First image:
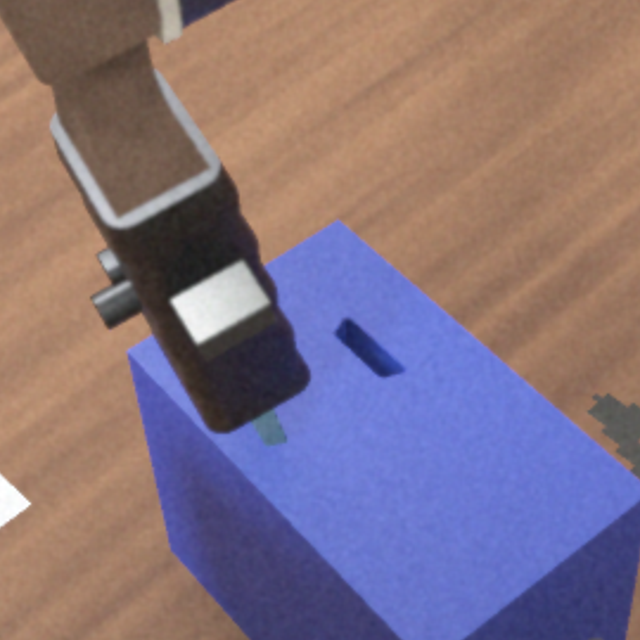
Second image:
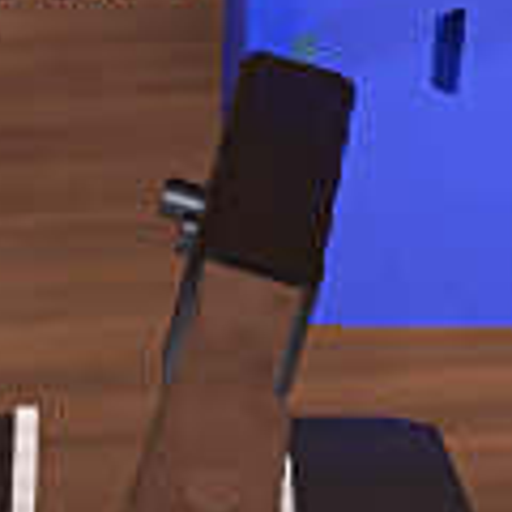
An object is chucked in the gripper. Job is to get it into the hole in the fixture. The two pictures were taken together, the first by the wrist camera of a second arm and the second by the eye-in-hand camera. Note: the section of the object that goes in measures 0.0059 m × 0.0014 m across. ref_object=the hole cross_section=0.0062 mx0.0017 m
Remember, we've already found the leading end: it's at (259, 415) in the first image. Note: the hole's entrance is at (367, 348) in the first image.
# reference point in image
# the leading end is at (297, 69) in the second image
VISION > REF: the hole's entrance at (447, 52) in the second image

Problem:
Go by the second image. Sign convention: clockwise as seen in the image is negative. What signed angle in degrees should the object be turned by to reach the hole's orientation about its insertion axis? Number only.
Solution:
11
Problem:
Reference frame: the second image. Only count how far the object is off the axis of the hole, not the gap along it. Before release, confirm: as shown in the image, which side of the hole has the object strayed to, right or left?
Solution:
Left
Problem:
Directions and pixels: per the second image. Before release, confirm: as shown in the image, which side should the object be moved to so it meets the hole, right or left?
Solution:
Right
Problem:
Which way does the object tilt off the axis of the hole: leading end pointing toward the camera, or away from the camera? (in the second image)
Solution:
away
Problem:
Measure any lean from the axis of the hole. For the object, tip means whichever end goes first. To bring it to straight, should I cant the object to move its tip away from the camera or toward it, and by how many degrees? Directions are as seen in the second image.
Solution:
Tip toward the camera, 3°
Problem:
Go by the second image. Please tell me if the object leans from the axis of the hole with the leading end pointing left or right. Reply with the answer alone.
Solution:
right
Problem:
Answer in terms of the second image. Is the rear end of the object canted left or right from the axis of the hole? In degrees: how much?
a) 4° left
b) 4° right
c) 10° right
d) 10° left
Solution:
d
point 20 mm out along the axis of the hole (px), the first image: (356, 135)
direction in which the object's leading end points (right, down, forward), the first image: [0.19, 0.58, 0.79]
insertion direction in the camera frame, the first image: [0.03, 0.67, 0.74]
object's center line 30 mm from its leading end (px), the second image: (230, 365)
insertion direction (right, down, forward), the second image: [-0.01, -0.37, 0.93]
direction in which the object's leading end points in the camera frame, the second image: [0.18, -0.34, 0.92]
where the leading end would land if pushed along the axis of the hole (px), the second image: (295, 58)
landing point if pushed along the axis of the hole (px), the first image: (261, 427)
